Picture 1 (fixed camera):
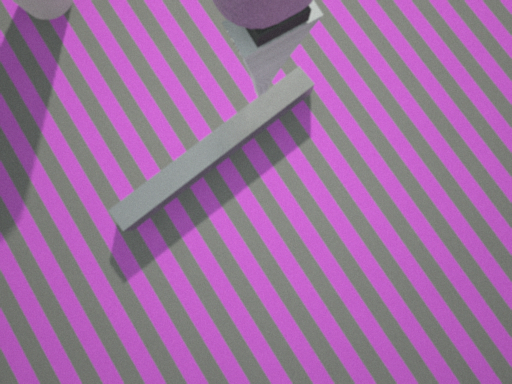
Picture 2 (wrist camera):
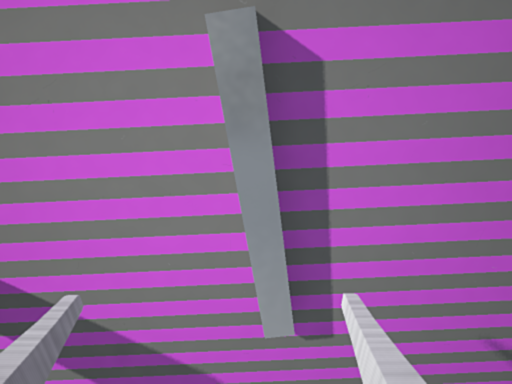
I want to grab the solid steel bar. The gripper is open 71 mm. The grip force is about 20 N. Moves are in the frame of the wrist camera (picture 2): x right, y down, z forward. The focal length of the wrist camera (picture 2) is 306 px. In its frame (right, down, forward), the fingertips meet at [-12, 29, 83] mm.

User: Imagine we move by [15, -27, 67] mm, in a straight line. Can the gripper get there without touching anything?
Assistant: Yes.
